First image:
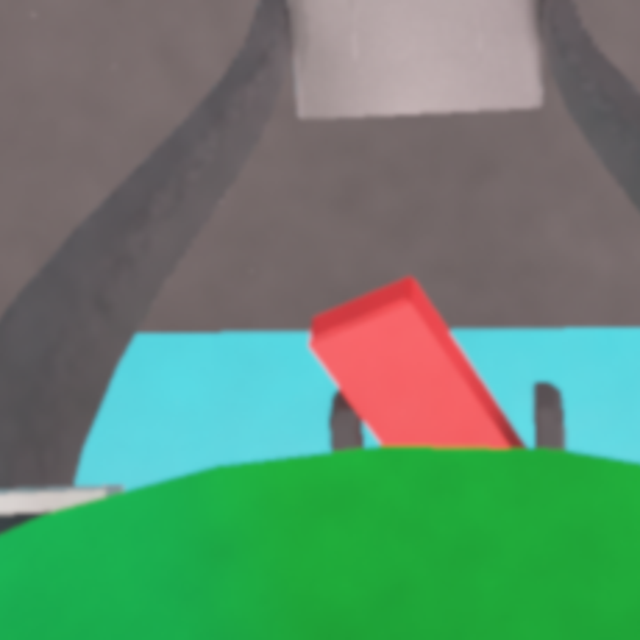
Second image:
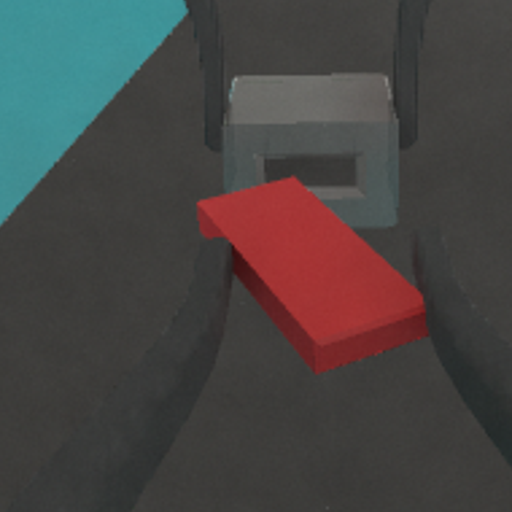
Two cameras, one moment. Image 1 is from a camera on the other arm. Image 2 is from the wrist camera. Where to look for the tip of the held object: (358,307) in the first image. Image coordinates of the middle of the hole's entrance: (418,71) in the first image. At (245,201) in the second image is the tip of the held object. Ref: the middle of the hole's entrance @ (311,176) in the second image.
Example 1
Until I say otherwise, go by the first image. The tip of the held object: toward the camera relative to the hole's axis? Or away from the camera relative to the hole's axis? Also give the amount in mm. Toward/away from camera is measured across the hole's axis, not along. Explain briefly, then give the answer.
The first image: tip at (358,307), hole at (418,71)
The second image: tip at (245,201), hole at (311,176)
Let g be the gap along the axis, d the offset away from the first image's camera, and s the offset to the right in the first image
s ≈ -11.3 mm
In the first image it looks 33.9 mm out along the axis: 0.87 g - 0.5 d - 0.02 s = 33.9
In the second image it looks 4.2 mm out along the axis: 0.4 g + 0.91 d + 0.04 s = 4.2
Solving: g = 33.2 mm, d = -9.5 mm
=> 9.5 mm toward
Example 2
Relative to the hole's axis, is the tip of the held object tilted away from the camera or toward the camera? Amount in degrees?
1° toward
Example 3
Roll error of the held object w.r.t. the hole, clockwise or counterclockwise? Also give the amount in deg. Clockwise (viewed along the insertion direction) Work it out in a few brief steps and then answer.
Across its tip, its midline runs from (312,327) to (405,288)
Matched to the hole, that would run from (312,329) to (405,286)
So it's rolled about 3° counterclockwise
=> 3° counterclockwise
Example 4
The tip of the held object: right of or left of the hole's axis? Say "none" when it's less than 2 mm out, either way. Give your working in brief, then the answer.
Tip at (358,307), hole at (418,71)
Gap along the axis ≈ 33.3 mm
Pushed straight in, it lands at (343,112)
Its miss has a component of 77.6 px left
Scale that way ≈ 6.85 px/mm
Offset = 77.6 / 6.85 = 11.3 mm
=> left
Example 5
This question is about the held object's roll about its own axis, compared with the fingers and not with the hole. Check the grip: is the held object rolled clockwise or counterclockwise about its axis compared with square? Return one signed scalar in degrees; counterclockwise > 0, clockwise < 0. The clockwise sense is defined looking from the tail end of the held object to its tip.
-1
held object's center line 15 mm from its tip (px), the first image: (406,375)
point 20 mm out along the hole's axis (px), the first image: (424,186)
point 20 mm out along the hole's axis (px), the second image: (311,220)
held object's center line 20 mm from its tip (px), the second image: (297,256)
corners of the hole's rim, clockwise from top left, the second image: (263,161), (357,160), (357,190), (264,191)
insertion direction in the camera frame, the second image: [0.01, -0.32, 0.95]
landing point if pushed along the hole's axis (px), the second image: (255,129)
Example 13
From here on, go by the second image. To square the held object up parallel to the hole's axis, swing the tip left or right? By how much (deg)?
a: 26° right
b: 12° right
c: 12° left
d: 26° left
a
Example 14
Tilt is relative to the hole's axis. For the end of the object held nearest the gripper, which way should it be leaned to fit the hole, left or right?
left
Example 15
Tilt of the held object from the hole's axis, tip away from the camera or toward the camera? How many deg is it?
0°
